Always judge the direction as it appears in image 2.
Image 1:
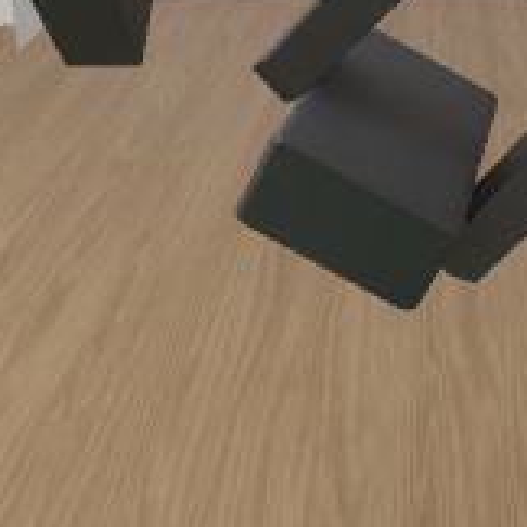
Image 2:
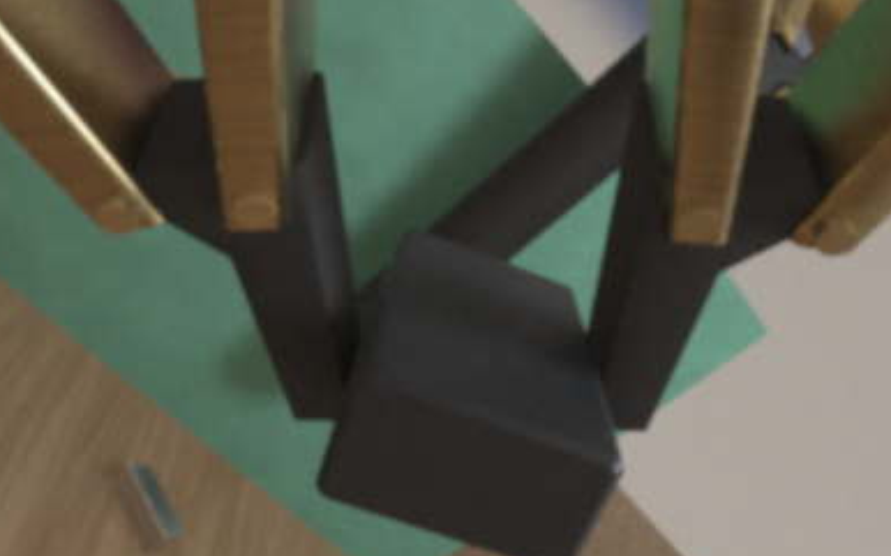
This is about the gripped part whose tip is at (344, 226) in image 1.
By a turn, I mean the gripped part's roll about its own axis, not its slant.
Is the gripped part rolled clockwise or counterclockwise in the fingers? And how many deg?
clockwise, 19 deg
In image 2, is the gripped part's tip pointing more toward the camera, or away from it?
away
